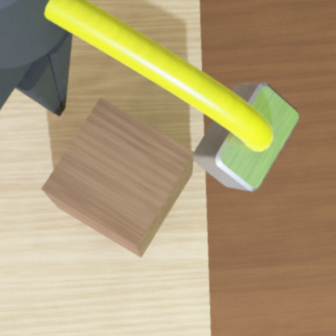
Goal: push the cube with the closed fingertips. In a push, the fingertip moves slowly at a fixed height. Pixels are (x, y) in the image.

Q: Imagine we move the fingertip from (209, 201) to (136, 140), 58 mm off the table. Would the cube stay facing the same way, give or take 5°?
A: No.
